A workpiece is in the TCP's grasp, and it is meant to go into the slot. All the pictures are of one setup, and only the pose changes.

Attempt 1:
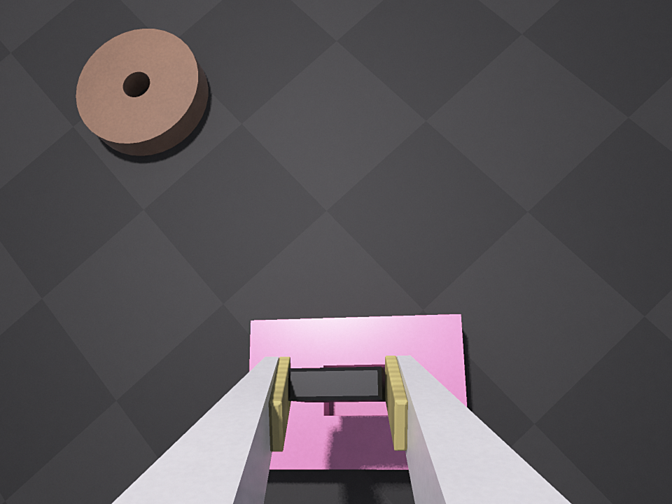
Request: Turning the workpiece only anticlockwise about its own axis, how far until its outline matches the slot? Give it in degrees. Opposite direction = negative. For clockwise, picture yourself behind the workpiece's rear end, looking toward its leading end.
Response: 0.0
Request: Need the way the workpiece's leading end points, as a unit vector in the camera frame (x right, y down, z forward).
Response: [0.13, 0.26, 0.96]
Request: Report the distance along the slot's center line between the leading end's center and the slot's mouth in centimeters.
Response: Unclear from nearly end-on: probably 1.20 to 2.70 cm. A side view would help.

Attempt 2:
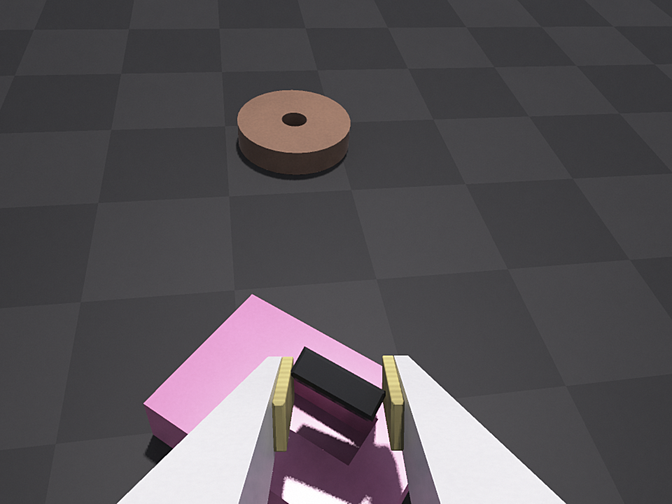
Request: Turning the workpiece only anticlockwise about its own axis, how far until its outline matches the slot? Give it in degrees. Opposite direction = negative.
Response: -4.3
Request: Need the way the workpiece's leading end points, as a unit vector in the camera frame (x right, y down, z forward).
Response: [0.00, 0.27, 0.96]
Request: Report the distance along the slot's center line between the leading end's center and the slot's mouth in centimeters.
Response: 0.41 cm
